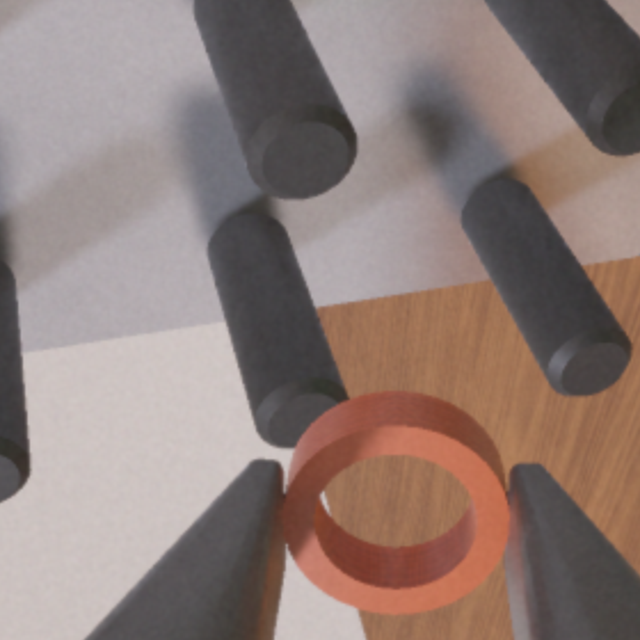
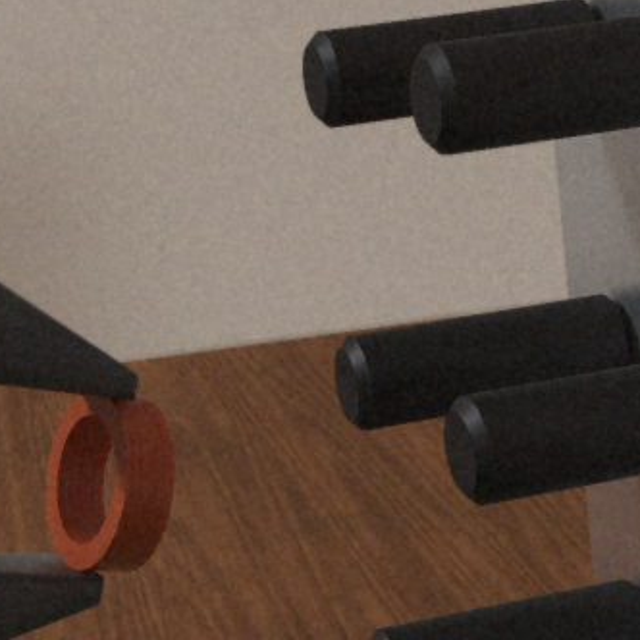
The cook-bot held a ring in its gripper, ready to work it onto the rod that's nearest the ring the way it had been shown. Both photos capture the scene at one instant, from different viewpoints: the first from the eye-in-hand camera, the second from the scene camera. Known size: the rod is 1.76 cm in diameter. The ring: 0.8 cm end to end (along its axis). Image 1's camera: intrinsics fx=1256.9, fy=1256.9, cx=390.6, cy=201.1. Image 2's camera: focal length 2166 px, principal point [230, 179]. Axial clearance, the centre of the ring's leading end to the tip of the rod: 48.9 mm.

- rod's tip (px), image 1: [305, 160]
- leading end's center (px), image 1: [396, 483]
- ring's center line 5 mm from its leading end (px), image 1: [396, 506]
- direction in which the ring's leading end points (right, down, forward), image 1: [0.01, -0.38, 0.92]
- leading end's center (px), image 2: [132, 482]
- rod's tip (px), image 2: [459, 452]
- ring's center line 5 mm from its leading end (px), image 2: [104, 480]
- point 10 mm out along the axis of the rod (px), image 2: [400, 463]
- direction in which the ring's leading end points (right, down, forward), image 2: [0.86, 0.14, 0.49]
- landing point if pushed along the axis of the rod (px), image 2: [417, 431]
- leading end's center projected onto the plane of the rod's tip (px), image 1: [309, 258]
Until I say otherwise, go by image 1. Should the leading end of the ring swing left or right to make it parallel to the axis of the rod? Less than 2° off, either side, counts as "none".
left
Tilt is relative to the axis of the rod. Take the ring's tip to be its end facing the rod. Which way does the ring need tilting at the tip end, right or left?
Left
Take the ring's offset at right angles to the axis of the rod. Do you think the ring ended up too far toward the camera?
No
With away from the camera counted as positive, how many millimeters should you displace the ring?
-18.3 mm
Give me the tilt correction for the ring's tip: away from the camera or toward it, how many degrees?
Toward the camera, 18°
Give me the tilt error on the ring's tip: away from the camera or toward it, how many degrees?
Away from the camera, 18°
